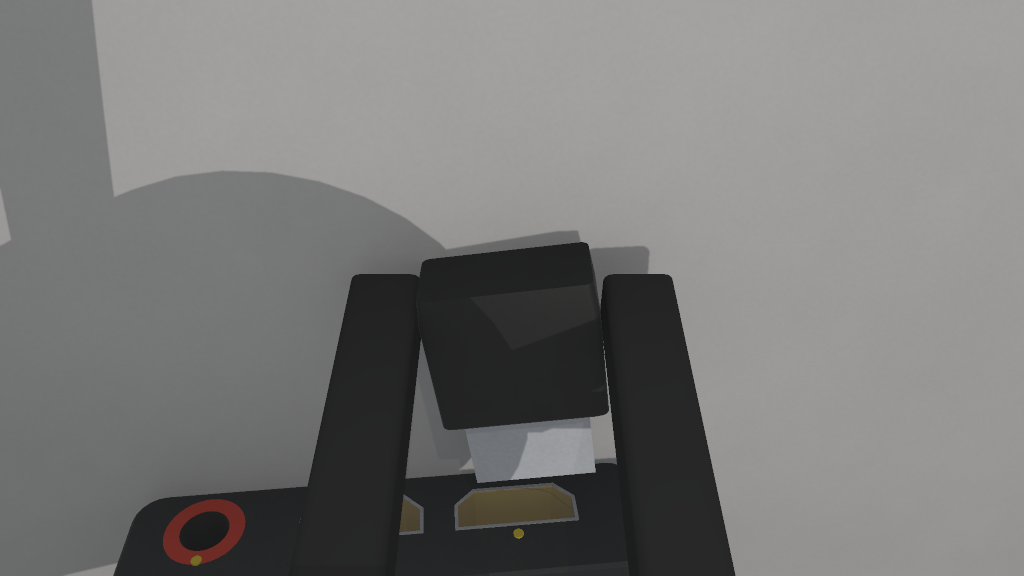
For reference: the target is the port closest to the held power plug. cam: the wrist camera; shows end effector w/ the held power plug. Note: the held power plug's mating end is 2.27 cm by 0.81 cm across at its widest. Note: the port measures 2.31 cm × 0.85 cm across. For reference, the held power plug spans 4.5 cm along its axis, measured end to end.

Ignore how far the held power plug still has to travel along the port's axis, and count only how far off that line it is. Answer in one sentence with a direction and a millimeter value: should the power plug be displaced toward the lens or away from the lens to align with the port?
It should be displaced 1.1 mm toward the lens.
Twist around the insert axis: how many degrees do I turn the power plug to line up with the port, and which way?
5.3°, counterclockwise
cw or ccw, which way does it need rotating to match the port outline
ccw
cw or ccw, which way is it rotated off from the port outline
cw
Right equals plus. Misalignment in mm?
4.1 mm
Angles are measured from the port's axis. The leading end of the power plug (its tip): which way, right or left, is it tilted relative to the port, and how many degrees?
Right, 6.9°
